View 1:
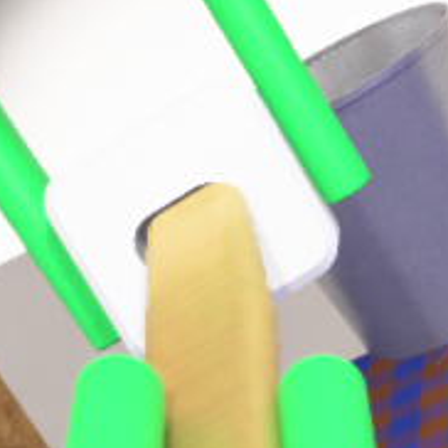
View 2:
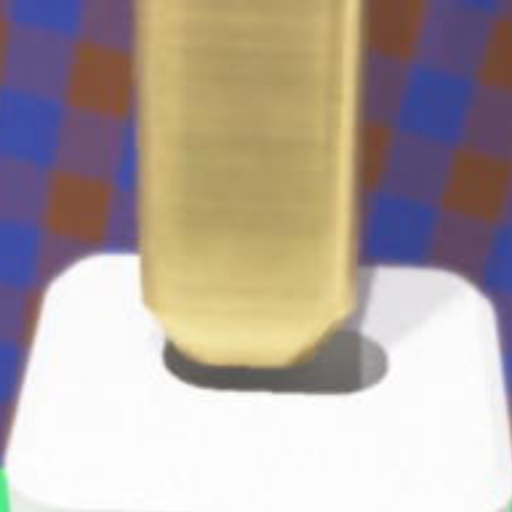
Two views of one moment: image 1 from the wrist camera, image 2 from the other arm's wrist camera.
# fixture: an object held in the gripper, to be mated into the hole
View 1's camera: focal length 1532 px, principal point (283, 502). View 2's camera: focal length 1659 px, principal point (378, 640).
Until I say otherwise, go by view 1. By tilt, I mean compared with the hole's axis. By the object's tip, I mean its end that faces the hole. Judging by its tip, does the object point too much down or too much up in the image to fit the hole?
up

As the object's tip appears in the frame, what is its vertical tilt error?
Tip tilted up

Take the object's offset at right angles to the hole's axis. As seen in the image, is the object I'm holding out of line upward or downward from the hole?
upward

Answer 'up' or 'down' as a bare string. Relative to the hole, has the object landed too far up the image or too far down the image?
up

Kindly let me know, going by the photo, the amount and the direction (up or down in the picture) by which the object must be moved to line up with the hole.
Down, 1.7 mm

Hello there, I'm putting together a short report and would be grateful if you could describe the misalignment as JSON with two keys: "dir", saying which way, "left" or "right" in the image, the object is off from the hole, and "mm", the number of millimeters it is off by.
{"dir": "right", "mm": 1.5}

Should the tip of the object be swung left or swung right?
It should be swung right.

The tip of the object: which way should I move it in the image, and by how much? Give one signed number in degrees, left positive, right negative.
-7°
